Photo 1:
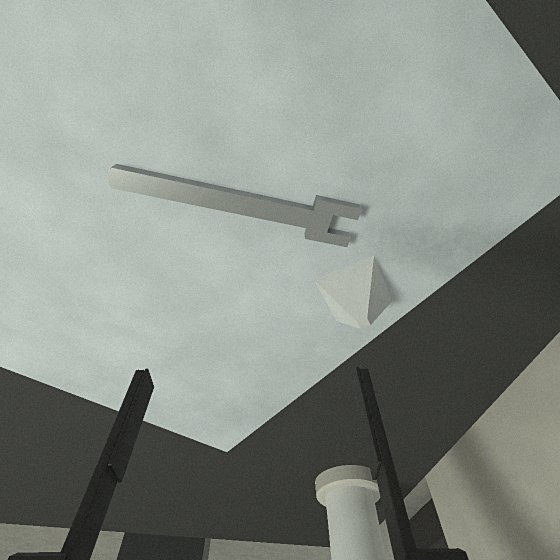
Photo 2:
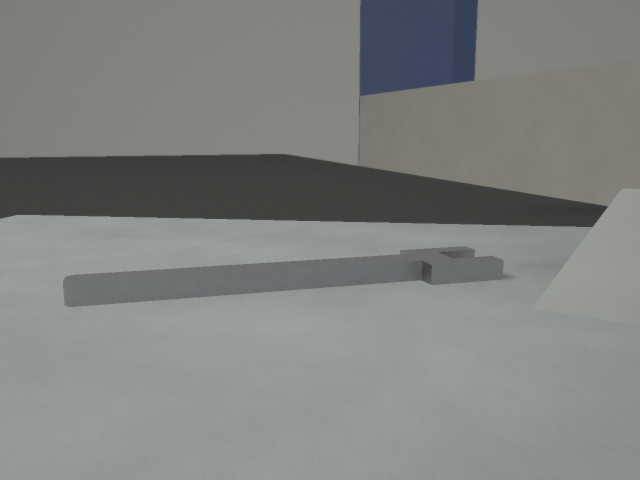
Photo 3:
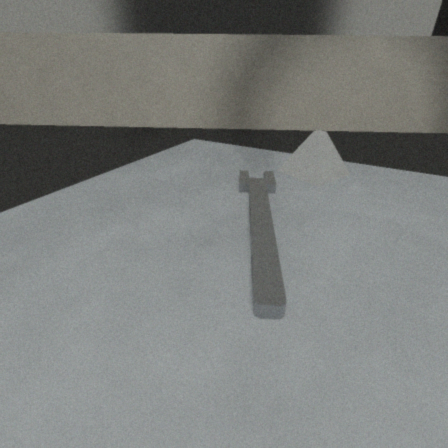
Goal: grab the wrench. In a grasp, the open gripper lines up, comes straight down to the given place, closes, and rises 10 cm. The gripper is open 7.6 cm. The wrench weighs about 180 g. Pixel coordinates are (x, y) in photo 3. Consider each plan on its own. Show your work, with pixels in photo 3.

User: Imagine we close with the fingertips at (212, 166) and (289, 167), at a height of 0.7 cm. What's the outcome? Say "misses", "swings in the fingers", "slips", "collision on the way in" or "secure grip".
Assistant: Way in: a finger hits the plastic pyramid at (294, 156).
Answer: collision on the way in

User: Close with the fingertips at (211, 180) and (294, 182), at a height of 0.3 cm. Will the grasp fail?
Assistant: Way in: clear.
The fingers overlap it by 0.5 cm from their tips.
Width at the pads: 3.1 cm
Once gripped, the pads press on it head-on.
Weight: about 180 g
Center of mass: (259, 212), 6.2 cm horizontally from the middle of where it's gripped
The pads can hold that.
Answer: No

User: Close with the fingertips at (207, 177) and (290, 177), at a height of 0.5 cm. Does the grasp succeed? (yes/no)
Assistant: Way in: clear.
The fingers overlap it by 0.3 cm from their tips.
Width at the pads: 3.0 cm
Once gripped, the pads press on it head-on.
Weight: about 180 g
Center of mass: (259, 212), 6.8 cm horizontally from the middle of where it's gripped
The pads can hold that.
Answer: yes

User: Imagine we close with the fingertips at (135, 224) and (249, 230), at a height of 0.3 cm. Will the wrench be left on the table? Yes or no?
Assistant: Way in: a finger hits the wrench at (251, 220).
Answer: Yes

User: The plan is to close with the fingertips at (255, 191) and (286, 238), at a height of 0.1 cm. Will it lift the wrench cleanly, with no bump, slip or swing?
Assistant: Way in: a finger hits the wrench at (261, 183).
Answer: No
